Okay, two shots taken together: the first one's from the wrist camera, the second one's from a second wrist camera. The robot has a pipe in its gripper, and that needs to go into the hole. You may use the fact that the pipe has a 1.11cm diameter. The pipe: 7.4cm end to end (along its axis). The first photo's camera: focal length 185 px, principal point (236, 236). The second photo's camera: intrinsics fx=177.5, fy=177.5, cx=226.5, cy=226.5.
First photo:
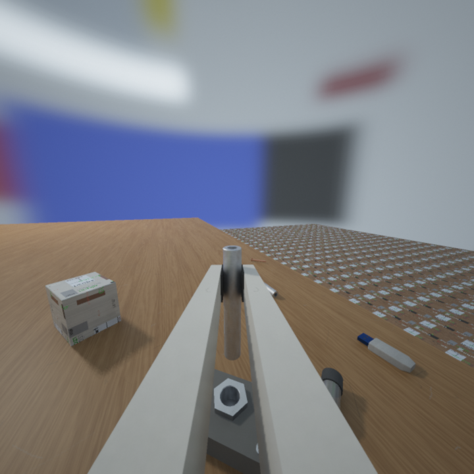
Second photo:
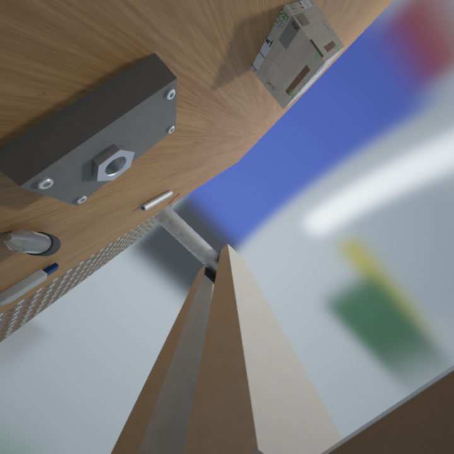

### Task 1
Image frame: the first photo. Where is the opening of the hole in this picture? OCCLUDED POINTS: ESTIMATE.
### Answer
(230, 395)

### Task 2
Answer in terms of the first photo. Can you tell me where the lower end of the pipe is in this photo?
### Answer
(232, 353)

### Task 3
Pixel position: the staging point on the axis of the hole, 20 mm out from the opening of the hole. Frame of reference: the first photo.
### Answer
(230, 371)

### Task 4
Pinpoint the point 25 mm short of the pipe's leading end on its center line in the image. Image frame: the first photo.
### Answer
(232, 320)

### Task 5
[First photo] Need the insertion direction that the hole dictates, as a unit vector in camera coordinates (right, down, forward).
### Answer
[0.00, 0.98, 0.21]

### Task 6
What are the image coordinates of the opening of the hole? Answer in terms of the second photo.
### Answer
(116, 166)

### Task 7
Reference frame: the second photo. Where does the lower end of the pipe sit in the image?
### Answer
(161, 212)

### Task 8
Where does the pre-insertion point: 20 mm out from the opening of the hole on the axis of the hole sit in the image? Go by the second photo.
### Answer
(144, 192)

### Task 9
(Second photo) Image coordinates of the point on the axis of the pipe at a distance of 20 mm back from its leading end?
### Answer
(185, 235)

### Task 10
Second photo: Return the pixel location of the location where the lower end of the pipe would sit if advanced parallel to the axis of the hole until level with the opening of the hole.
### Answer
(115, 168)

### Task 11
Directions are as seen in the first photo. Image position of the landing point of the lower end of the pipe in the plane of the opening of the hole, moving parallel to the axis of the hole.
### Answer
(232, 394)

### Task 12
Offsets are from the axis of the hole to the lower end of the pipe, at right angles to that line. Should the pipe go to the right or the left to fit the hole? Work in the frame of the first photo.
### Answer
It should go to the left.

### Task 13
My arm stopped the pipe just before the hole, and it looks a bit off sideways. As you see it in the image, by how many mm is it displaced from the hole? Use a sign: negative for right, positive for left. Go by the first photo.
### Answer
-2 mm

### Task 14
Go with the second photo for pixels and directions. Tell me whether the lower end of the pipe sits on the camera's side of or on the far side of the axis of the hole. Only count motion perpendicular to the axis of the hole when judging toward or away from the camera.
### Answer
Far side
